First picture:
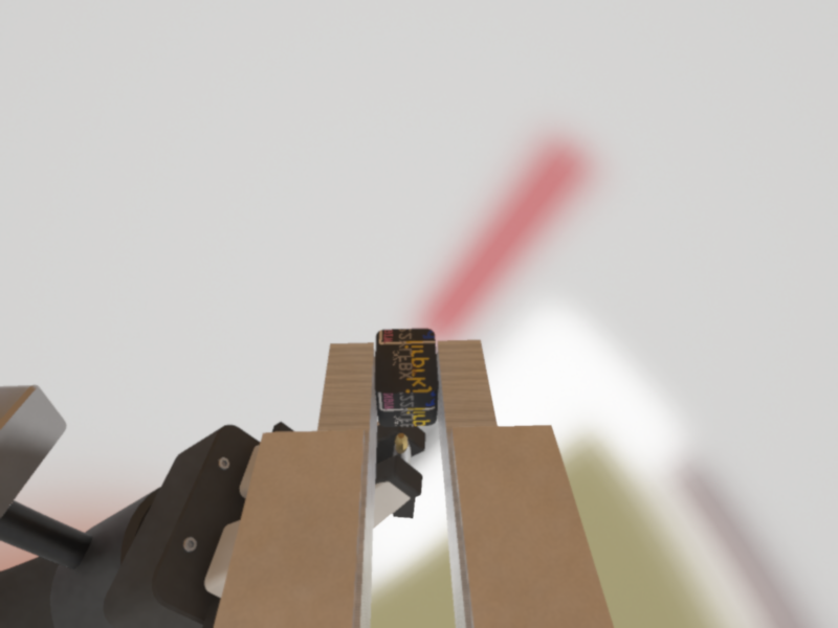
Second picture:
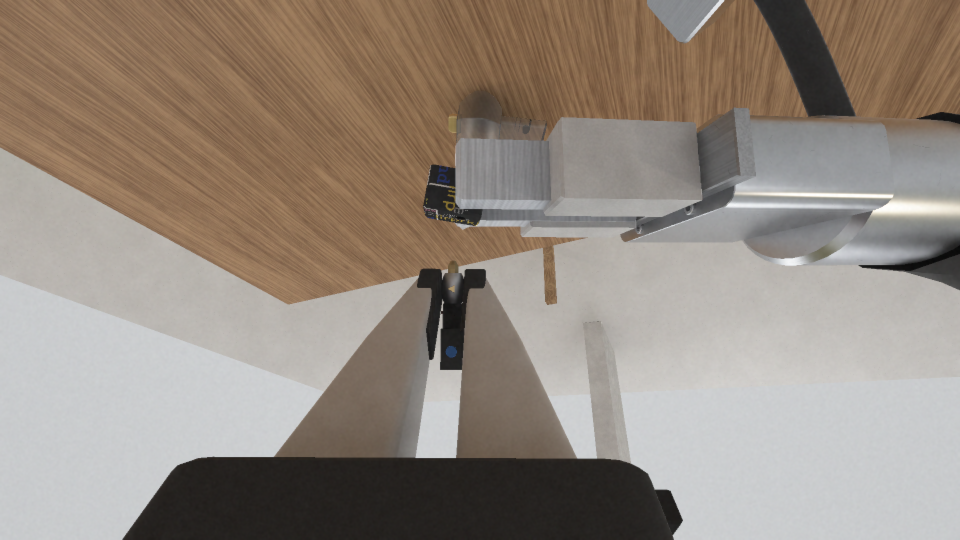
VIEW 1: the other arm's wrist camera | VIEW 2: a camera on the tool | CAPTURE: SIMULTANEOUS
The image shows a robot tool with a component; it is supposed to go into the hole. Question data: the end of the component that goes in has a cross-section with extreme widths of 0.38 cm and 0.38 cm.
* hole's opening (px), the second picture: (460, 218)
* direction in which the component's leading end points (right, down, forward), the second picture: [0.00, -0.99, 0.10]

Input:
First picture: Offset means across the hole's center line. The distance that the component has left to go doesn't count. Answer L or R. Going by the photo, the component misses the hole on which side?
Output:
L

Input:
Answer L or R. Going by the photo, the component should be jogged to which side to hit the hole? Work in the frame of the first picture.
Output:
R
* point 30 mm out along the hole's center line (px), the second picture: (448, 293)
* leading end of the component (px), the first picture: (401, 435)

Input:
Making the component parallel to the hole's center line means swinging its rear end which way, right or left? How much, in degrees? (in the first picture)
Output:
0°
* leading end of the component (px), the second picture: (453, 261)
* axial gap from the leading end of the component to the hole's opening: 17.4 mm
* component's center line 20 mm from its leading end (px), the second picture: (452, 313)
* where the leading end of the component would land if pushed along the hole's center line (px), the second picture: (460, 217)
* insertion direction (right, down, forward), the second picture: [0.15, -0.98, 0.12]
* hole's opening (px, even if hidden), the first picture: (403, 404)

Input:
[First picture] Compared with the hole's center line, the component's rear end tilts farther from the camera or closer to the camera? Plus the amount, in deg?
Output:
8° closer

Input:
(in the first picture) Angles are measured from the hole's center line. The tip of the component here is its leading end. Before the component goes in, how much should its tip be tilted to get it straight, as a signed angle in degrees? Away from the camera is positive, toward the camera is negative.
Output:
-8°
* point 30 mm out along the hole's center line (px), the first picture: (405, 455)
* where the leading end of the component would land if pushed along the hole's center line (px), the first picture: (399, 404)
